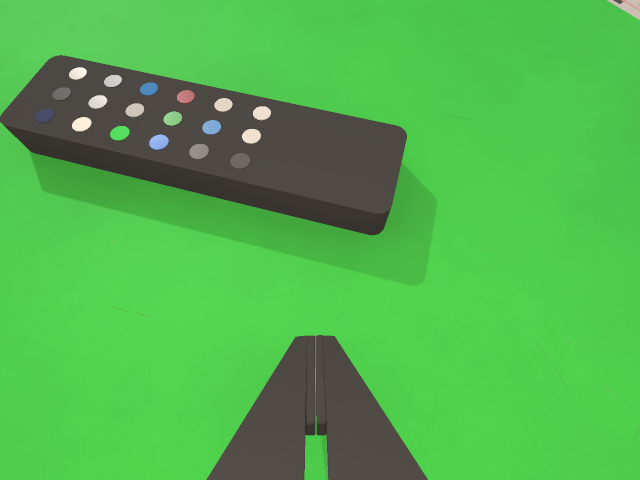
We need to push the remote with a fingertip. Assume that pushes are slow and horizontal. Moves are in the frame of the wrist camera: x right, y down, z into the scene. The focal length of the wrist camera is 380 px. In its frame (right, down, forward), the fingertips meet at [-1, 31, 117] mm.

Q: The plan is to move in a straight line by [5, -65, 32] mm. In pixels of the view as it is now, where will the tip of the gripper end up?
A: [329, 153]

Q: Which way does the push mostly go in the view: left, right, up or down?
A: up

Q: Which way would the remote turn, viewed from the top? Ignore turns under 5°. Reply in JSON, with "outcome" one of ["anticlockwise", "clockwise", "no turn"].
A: {"outcome": "anticlockwise"}

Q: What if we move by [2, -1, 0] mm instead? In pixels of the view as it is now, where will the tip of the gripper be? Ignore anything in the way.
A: [320, 335]
